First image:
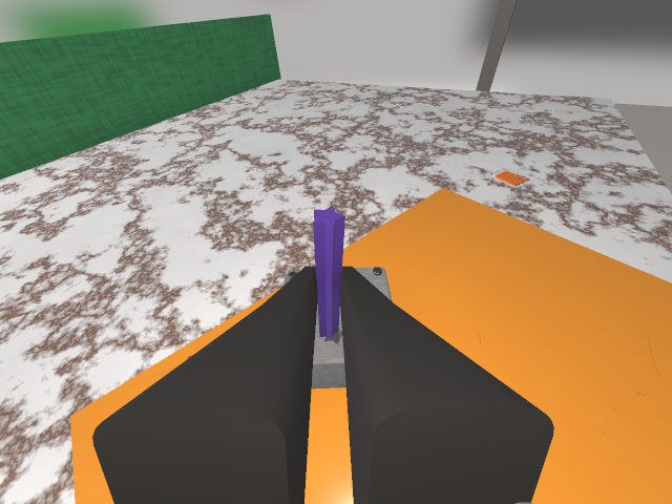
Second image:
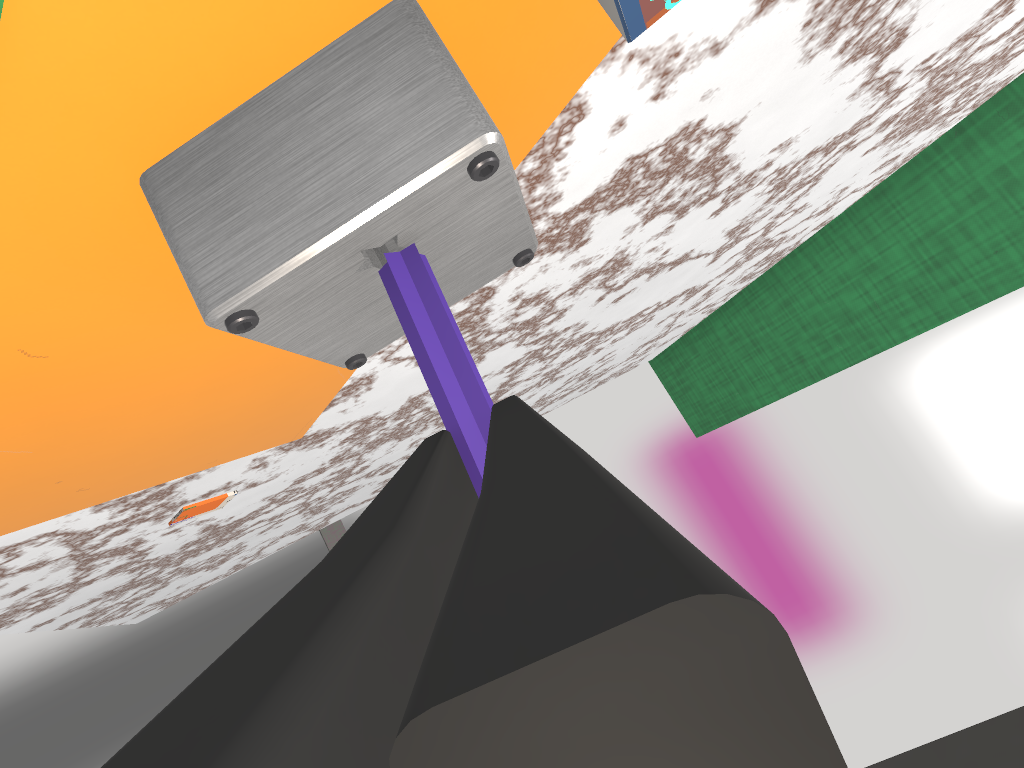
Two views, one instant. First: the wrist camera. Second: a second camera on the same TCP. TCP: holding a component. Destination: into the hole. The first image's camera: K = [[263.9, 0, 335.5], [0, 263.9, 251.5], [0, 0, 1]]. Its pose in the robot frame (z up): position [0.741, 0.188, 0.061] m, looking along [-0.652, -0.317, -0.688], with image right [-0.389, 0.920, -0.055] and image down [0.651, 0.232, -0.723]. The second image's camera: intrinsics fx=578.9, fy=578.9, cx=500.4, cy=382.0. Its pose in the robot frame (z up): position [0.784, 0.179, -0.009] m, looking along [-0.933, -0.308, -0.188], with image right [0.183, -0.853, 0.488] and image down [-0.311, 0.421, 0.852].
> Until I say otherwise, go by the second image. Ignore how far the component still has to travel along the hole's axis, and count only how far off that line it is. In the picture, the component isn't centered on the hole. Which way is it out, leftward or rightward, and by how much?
Rightward, 2.9 mm
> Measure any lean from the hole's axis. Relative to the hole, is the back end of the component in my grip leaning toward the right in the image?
No
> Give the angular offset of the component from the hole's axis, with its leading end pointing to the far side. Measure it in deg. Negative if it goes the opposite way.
4
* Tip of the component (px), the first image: (328, 331)
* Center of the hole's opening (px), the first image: (334, 334)
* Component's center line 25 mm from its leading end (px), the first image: (328, 305)
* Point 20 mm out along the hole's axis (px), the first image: (331, 312)
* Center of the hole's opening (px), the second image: (382, 255)
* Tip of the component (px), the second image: (401, 259)
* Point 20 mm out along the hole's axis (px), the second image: (429, 340)
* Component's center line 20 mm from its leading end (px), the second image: (440, 346)
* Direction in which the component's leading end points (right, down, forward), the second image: [-0.41, -0.88, 0.25]
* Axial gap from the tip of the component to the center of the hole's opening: 0.27 cm
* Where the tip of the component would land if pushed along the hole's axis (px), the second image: (394, 248)
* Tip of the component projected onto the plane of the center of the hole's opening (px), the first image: (328, 334)
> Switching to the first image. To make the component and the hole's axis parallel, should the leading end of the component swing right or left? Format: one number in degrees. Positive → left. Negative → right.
-4
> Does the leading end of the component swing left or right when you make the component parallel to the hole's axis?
Right
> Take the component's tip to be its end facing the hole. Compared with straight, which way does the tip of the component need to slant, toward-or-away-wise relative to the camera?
Toward the camera
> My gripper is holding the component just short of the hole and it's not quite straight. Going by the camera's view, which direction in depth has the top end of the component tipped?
Toward the camera
